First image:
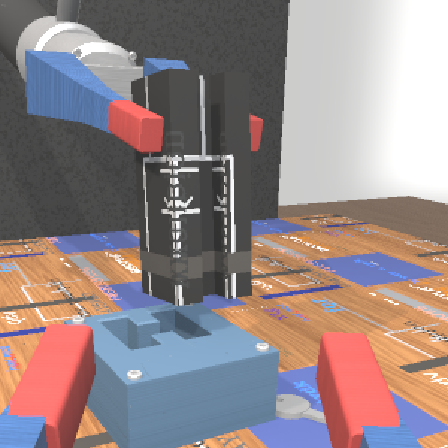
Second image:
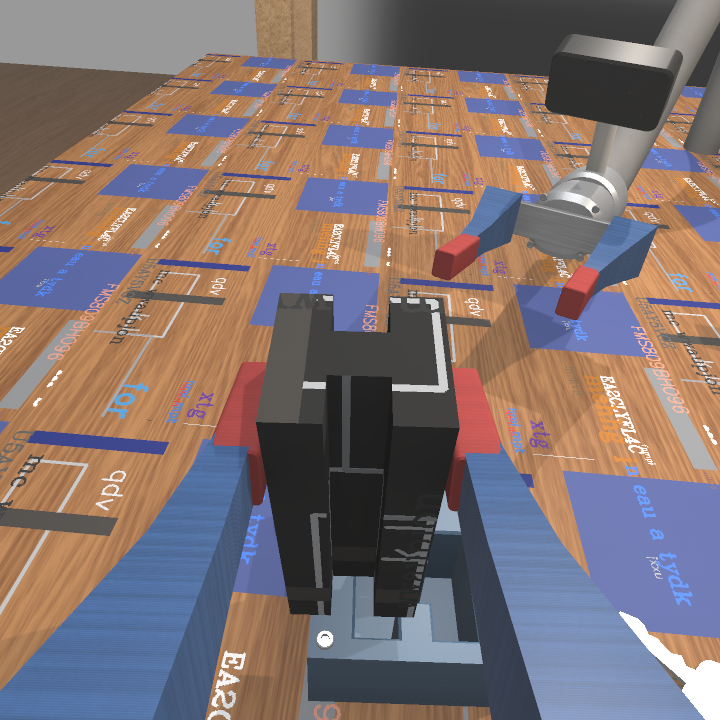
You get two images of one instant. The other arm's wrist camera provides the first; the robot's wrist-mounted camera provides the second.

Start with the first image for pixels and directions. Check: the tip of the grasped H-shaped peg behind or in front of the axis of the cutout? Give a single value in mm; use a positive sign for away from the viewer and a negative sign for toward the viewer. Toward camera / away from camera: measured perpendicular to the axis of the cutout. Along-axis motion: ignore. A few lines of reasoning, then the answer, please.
The first image: tip at (195, 293), cutout at (155, 326)
The second image: tip at (353, 556), cutout at (413, 580)
Let g be the gap along the axis, d the offset away from the first image's camera, and s the offset to the right in the first image
s ≈ 20.0 mm
In the first image it looks 15.8 mm out along the axis: 0.93 g + 0.36 d - 0.01 s = 15.8
In the second image it looks 2.7 mm out along the axis: 0.52 g - 0.83 d + 0.2 s = 2.7
Solving: g = 13.4 mm, d = 9.9 mm
Answer: 9.9

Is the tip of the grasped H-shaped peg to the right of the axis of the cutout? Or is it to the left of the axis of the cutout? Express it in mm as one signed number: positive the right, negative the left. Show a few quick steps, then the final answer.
Tip at (195, 293), cutout at (155, 326)
Gap along the axis ≈ 13.5 mm
Pushed straight in, it lands at (195, 319)
Its miss has a component of 40.4 px to the right
Scale that way ≈ 2.03 px/mm
Offset = 40.4 / 2.03 = 19.9 mm
Answer: 19.9

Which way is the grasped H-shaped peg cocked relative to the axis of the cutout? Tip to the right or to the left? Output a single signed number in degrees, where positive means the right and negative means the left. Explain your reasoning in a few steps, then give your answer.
Tip at (195, 293)
50 mm back along its center line: (192, 190)
If it were straight, that would be at (196, 191)
The difference has a component of 3.8 px to the left
At about 2.13 px/mm, that's 3.8 / 2.13 = 1.8 mm
Its rear end leans asin(1.8 / 50) = 2° that way, so its tip points to the right
Answer: 2

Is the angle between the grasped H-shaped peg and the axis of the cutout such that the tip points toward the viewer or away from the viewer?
Toward

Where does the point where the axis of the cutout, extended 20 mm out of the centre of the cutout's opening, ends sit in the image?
(154, 287)

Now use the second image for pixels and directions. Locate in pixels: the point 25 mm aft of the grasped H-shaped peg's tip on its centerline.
(354, 521)

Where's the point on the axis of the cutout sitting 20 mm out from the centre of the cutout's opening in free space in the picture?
(419, 549)

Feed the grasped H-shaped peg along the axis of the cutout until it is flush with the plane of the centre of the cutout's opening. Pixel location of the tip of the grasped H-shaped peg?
(352, 577)
